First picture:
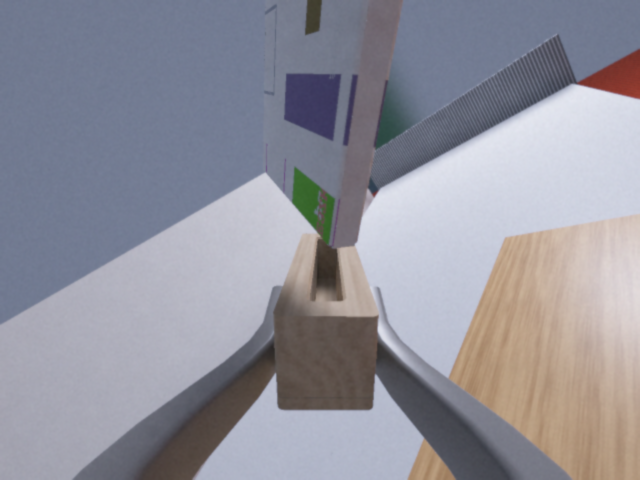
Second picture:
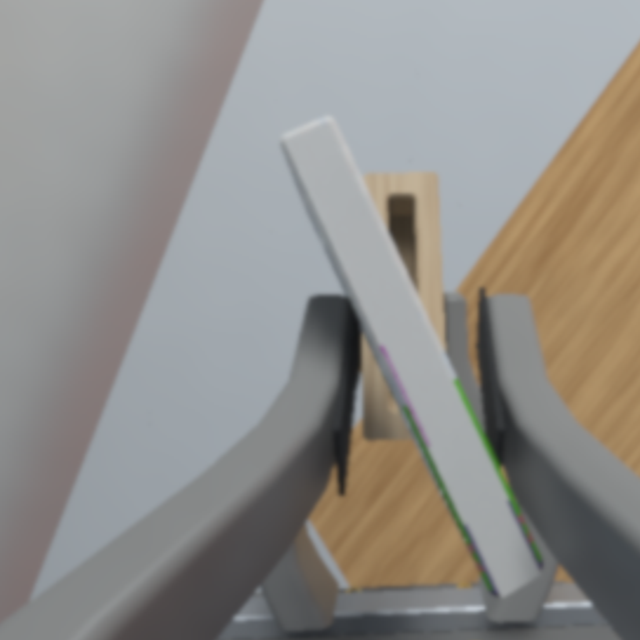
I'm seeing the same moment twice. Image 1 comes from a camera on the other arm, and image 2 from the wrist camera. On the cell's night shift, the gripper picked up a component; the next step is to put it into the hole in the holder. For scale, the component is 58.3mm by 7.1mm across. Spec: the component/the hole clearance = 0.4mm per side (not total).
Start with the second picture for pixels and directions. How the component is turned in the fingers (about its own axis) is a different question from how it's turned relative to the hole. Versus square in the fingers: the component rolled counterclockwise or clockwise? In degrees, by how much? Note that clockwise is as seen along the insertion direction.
25.8° counterclockwise

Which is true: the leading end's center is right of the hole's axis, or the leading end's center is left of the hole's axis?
left

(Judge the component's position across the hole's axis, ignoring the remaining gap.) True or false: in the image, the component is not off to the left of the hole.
False

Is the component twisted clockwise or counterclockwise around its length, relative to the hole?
counterclockwise

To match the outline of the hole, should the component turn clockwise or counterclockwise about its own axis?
clockwise

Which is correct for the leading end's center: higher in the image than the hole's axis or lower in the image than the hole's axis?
lower

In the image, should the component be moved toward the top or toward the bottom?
Top

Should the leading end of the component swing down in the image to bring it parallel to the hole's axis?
yes

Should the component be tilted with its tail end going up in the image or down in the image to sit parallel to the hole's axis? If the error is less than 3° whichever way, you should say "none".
up

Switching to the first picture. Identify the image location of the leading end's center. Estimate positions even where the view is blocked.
[297, 198]

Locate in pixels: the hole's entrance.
[326, 259]

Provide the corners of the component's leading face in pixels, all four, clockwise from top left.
[264, 171], [280, 171], [355, 245], [330, 248]

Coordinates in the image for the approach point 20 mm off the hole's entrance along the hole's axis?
[327, 197]

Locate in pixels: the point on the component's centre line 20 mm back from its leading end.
[303, 123]

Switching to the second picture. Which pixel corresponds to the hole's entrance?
[403, 297]

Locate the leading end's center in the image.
[368, 309]

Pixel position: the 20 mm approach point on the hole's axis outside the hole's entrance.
[402, 282]

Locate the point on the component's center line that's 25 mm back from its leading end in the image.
[375, 316]

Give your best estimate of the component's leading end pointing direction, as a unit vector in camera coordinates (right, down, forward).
[-0.14, 0.12, 0.98]

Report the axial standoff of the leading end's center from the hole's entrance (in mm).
20.5

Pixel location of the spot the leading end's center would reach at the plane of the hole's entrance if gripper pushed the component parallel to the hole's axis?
[372, 322]

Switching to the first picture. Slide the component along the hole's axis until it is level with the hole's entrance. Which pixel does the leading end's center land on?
[299, 265]

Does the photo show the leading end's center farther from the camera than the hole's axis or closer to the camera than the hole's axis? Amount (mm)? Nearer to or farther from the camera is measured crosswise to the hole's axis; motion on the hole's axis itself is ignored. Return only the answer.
6.3 mm closer

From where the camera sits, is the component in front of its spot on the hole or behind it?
in front
